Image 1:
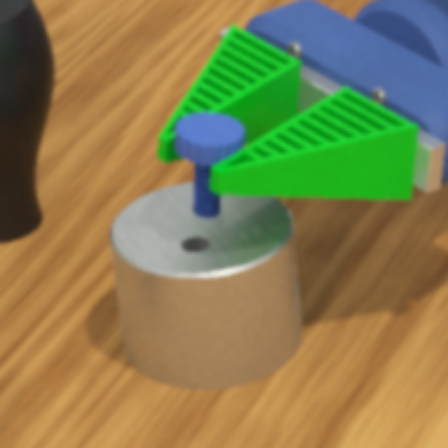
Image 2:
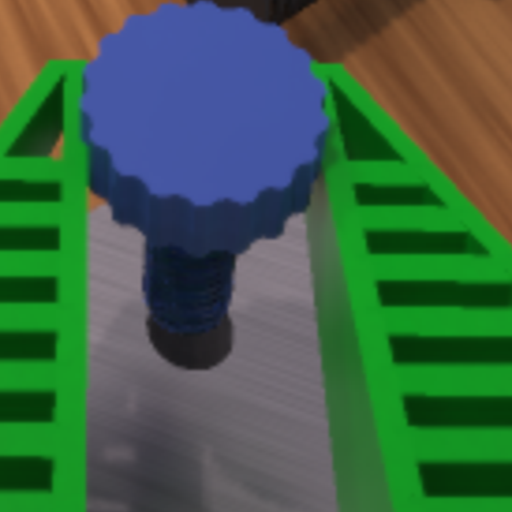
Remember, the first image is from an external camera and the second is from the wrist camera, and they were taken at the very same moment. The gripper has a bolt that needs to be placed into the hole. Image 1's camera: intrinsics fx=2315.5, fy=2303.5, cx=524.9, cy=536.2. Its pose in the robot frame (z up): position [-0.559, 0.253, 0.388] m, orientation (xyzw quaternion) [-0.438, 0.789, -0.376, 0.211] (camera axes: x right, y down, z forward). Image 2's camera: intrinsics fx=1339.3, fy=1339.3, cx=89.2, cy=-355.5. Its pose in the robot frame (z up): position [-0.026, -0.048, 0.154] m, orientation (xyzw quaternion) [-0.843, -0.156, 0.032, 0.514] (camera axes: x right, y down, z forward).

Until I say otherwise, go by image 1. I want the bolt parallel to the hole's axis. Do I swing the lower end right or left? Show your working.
Lower end at (206, 211)
20 mm back along its center line: (209, 150)
If it were straight, that would be at (199, 149)
The difference has a component of 9.1 px right
At about 3.64 px/mm, that's 9.1 / 3.64 = 2.5 mm
Its rear end leans asin(2.5 / 20) = 7° that way, so its lower end points left
Answer: Right
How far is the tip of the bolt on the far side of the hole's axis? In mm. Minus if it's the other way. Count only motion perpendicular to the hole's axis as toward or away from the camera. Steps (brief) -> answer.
Image 1: lower end at (206, 211), hole at (195, 244)
Image 2: lower end at (186, 293), hole at (190, 328)
Let g be the gap along the axis, d the offset away from image 1's camera, and s the offset to the right in image 1
s ≈ 4.1 mm
In image 1 it looks 8.8 mm out along the axis: 0.85 g + 0.52 d = 8.8
In image 2 it looks -1.0 mm across the axis (right is positive): 0.91 d - 0.42 s = -1.0
Solving: g = 9.9 mm, d = 0.8 mm
Answer: 0.8
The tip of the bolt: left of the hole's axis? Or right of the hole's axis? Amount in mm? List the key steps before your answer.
Lower end at (206, 211), hole at (195, 244)
Gap along the axis ≈ 9.9 mm
Pushed straight in, it lands at (209, 241)
Its miss has a component of 14.5 px right
Scale that way ≈ 3.54 px/mm
Offset = 14.5 / 3.54 = 4.1 mm
Answer: 4.1 mm right
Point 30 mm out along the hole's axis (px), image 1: (185, 151)
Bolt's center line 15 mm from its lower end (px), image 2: (195, 188)
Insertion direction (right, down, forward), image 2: [-0.11, 0.88, 0.47]
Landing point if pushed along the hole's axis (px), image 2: (171, 363)
